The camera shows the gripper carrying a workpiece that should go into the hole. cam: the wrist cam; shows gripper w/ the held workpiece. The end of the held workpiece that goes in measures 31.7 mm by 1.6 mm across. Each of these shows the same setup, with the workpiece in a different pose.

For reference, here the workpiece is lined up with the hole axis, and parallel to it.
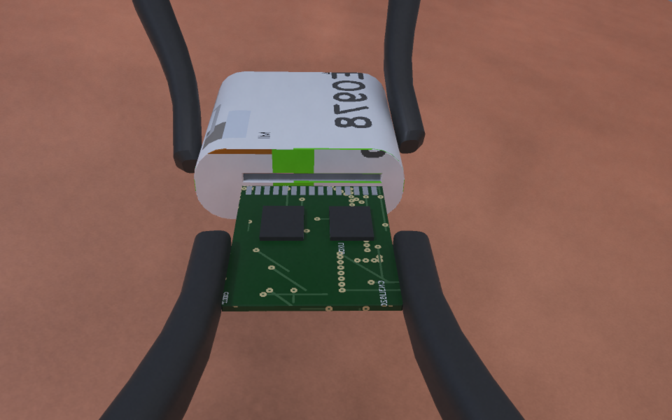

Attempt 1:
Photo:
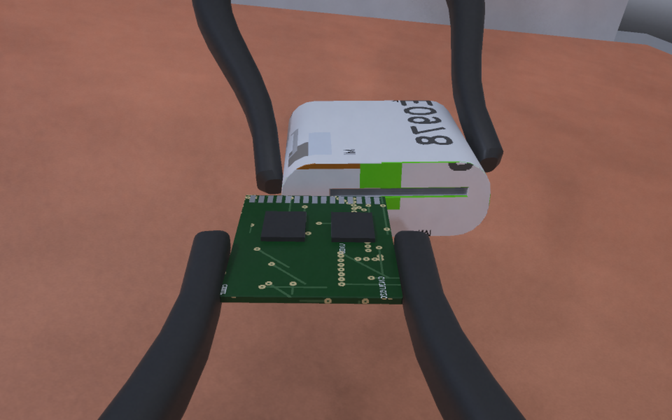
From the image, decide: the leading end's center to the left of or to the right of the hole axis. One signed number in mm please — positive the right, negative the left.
-19
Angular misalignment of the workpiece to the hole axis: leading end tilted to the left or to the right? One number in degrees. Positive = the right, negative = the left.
1
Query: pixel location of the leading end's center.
(315, 198)
